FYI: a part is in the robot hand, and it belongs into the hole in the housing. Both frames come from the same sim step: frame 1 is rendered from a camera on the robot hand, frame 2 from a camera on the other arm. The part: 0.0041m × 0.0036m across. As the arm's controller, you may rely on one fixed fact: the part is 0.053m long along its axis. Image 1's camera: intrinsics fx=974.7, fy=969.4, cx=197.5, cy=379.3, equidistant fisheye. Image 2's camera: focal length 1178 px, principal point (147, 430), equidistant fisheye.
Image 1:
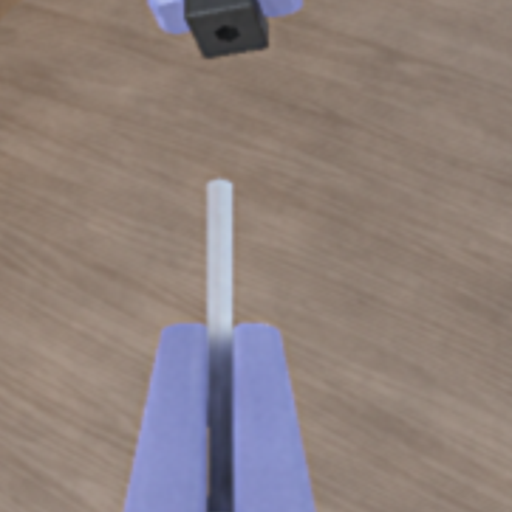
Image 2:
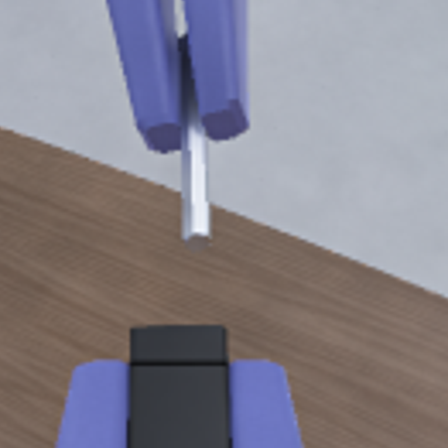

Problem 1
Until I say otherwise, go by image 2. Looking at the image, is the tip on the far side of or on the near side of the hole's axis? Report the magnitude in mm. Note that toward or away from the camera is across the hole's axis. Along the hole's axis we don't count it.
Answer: far side, 5.3 mm

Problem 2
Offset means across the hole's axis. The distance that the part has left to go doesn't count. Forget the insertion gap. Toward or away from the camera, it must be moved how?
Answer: Toward the camera

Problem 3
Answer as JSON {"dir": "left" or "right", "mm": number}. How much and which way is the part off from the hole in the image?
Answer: {"dir": "right", "mm": 2.7}

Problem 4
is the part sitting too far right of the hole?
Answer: yes

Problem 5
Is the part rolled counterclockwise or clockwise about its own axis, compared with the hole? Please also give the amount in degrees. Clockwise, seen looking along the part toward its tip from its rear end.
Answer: Can't tell exactly from this view: probably between 24° clockwise and 13° counterclockwise. A closer look or another angle would help.
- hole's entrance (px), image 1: (227, 33)
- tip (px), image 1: (219, 184)
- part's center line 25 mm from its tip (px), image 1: (220, 330)
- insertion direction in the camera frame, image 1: [0.01, -0.94, 0.35]
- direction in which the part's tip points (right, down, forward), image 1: [0.01, -0.94, 0.35]
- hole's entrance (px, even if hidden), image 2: (178, 357)
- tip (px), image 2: (197, 243)
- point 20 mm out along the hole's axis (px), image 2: (178, 246)
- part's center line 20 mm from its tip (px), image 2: (194, 155)
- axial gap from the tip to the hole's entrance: 26.4 mm
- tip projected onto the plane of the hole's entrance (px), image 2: (200, 384)
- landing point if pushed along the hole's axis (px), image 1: (219, 55)
